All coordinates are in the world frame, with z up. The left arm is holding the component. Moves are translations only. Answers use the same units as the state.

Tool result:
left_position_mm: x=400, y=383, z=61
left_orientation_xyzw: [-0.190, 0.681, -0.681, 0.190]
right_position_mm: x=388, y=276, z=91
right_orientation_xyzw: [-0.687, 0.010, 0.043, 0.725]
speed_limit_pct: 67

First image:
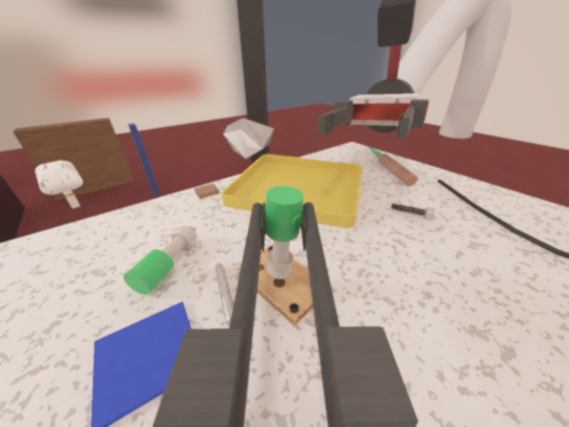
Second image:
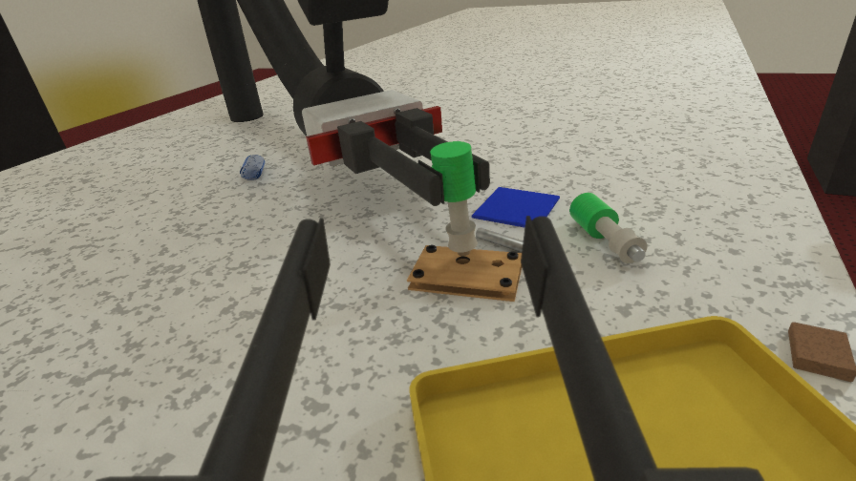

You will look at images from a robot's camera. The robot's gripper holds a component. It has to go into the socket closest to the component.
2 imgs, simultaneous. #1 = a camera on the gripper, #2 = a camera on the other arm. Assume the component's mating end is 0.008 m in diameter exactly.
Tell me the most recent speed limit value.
67%
